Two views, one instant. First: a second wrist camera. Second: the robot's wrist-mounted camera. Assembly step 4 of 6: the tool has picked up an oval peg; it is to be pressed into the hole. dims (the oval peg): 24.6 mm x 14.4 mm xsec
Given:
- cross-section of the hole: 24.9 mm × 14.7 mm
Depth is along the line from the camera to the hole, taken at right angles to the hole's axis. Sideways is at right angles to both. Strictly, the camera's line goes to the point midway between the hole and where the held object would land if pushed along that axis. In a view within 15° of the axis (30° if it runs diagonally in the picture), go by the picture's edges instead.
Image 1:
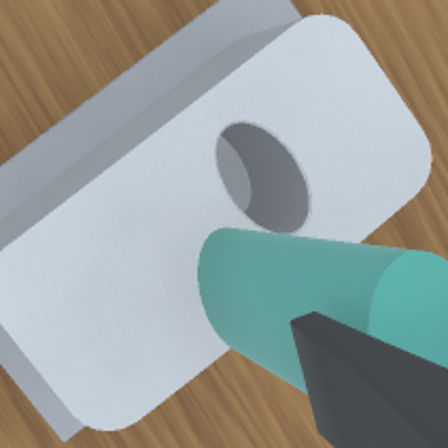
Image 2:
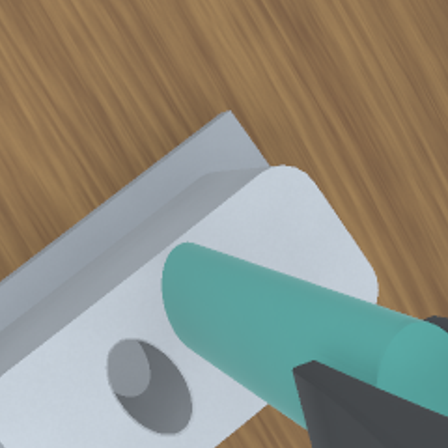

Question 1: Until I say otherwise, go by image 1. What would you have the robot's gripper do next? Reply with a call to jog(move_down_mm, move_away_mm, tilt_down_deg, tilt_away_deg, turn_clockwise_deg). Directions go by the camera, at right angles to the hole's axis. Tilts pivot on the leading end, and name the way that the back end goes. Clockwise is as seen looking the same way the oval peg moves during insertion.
jog(-21.8, 0.7, 2, 3, -21)
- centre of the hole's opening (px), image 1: [264, 178]
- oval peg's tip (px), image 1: [238, 291]
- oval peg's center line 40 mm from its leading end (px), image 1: [297, 313]
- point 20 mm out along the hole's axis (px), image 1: [296, 183]
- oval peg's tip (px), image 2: [196, 298]
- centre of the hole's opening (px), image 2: [151, 388]
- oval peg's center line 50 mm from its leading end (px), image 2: [291, 347]
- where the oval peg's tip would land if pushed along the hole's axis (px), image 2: [185, 294]
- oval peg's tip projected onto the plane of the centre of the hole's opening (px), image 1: [225, 284]
